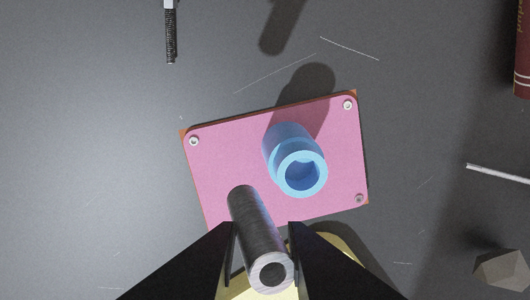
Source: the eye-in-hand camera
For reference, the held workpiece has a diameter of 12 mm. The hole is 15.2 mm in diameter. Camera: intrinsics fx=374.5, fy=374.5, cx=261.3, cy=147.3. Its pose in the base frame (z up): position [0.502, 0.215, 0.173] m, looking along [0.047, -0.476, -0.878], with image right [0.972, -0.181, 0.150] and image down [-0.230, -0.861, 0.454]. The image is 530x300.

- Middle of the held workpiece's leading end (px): (243, 200)
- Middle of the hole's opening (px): (302, 174)
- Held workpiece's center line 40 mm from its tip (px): (267, 261)
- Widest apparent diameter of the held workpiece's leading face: 34 px
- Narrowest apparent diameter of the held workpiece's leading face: 30 px
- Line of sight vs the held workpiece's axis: 25 degrees
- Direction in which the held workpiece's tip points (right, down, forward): [-0.20, -0.26, 0.94]
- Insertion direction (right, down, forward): [-0.12, -0.34, 0.93]
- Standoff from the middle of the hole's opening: 22 mm
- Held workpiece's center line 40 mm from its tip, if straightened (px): (255, 273)
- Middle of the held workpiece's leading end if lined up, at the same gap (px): (316, 199)
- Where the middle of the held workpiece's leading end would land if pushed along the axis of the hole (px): (239, 174)
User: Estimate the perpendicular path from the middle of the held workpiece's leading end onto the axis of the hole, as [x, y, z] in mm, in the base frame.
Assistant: [26.0, -6.7, 0.9]
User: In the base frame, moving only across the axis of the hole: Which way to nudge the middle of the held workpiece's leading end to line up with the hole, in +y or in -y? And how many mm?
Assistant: -y, 7 mm
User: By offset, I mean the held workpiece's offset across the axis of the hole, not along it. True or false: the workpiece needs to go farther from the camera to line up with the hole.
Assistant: True
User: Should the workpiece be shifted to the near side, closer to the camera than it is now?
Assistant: No
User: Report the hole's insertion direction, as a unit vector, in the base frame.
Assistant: [0.00, -0.13, -0.99]
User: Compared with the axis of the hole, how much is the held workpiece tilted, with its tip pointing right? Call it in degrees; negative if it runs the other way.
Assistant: -6
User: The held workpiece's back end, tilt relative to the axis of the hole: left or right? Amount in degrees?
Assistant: Right, 6 degrees
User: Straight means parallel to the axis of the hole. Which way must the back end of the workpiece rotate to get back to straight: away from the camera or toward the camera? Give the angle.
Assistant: Away from the camera, 3°
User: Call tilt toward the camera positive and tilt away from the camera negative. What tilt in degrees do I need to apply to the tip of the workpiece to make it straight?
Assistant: +3°
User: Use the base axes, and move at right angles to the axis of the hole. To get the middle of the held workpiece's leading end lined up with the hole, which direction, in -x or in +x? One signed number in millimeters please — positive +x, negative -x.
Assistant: 26
